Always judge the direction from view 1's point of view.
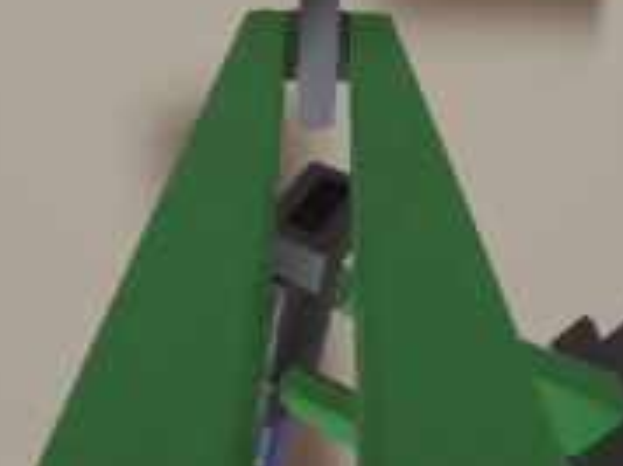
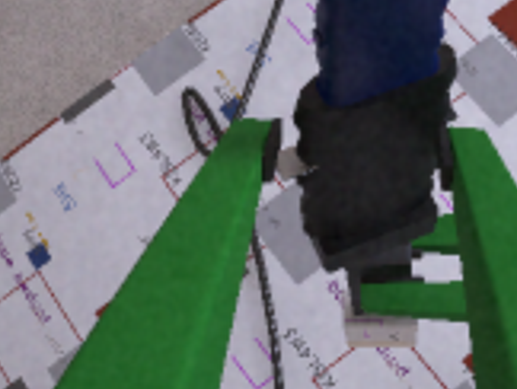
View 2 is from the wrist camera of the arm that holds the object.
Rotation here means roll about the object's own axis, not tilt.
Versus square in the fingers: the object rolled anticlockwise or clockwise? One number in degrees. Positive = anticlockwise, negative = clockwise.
-26

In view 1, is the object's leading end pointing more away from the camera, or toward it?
Toward
